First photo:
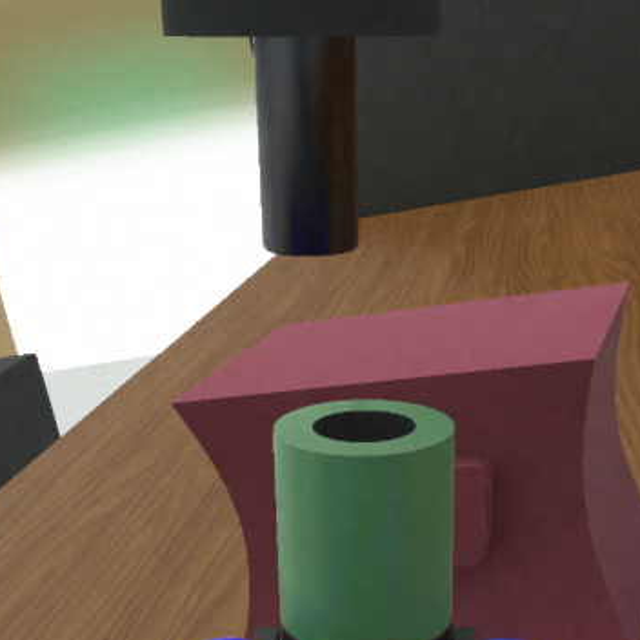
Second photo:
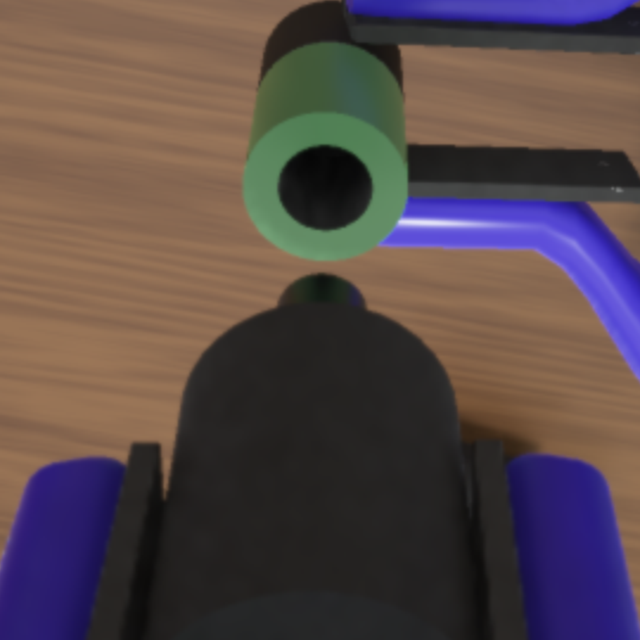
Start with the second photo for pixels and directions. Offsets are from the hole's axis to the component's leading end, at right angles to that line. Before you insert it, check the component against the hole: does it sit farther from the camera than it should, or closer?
Farther

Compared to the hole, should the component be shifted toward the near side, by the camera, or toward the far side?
Toward the near side, 3 mm.

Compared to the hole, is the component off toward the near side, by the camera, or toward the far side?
Toward the far side, 3 mm.
